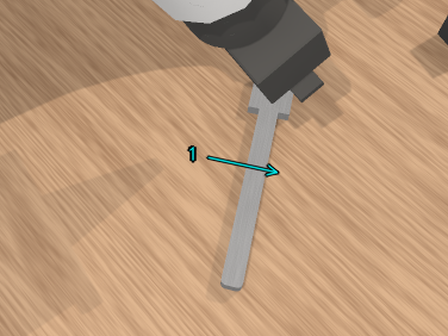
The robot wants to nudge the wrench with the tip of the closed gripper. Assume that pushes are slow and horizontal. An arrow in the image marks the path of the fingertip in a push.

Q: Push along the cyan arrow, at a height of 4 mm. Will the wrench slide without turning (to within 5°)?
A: No.
